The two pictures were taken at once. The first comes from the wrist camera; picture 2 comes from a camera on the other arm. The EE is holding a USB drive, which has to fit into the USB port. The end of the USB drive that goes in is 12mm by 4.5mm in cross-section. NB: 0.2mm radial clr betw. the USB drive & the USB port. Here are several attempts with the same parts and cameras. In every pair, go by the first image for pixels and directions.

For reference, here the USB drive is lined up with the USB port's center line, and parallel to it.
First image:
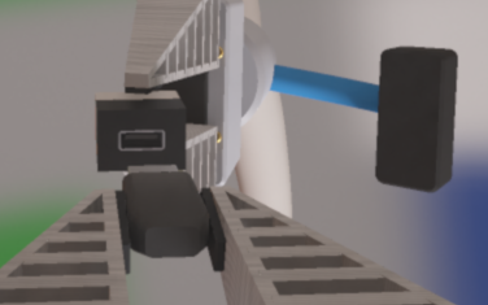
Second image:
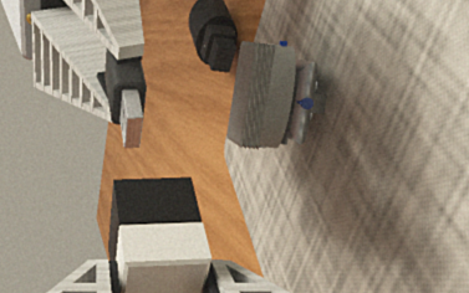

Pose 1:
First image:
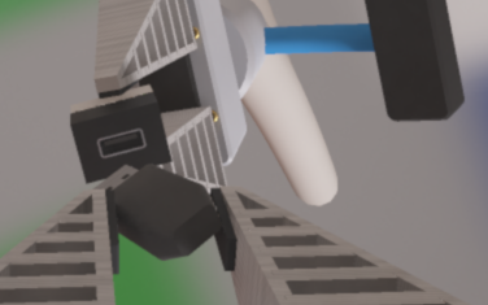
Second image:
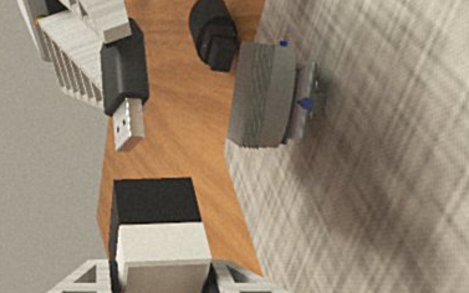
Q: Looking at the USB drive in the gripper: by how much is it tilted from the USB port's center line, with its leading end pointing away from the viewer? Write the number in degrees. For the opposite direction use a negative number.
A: 2

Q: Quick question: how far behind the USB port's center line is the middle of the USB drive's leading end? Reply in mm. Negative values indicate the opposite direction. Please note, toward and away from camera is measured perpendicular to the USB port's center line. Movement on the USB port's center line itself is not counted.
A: 1.1

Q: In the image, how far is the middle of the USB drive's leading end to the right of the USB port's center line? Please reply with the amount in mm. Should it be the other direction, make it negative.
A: -4.6

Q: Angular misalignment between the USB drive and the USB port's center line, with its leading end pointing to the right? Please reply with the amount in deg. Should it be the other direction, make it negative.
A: -24

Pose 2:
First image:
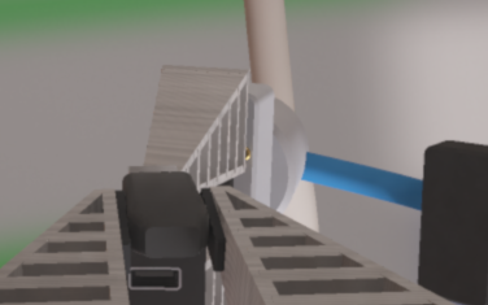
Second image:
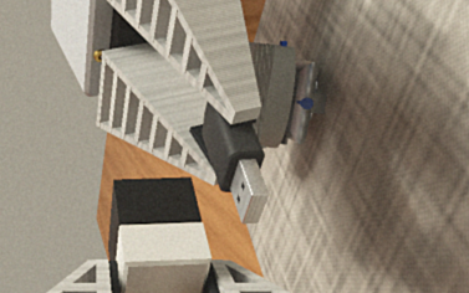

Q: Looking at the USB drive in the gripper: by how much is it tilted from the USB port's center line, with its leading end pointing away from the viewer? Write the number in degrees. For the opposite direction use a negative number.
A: -3

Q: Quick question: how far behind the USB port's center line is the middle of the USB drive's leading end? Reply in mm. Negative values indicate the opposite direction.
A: -27.5

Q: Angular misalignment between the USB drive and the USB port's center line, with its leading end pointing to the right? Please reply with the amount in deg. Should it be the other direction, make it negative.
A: -2

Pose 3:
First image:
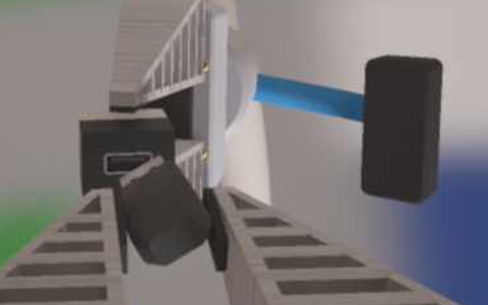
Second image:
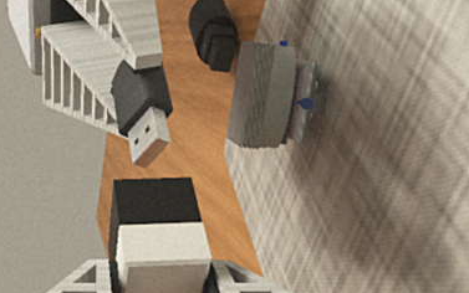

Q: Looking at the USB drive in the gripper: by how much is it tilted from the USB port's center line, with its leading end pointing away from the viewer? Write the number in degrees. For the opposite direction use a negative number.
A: -1

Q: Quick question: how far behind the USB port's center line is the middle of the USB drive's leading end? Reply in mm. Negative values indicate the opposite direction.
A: -2.8

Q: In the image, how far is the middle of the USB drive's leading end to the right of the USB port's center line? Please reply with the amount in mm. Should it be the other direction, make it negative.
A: 2.8

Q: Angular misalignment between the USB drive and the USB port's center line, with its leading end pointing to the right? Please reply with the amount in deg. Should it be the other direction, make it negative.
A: -2

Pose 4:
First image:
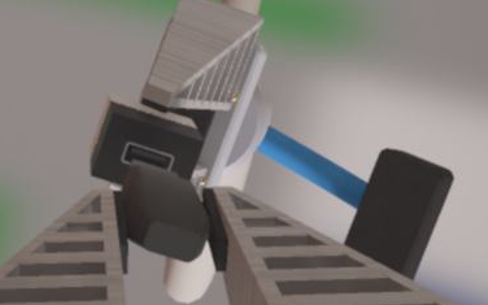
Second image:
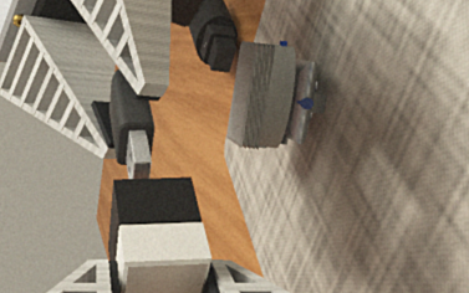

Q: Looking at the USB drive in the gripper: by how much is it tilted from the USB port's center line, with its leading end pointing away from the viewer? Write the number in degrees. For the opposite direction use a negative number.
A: 0

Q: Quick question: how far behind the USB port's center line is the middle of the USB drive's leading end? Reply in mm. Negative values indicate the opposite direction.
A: 0.0

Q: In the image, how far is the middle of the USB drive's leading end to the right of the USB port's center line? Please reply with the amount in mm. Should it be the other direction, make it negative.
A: 0.0

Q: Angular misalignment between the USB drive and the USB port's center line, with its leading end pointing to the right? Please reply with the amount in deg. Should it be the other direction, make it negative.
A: 0
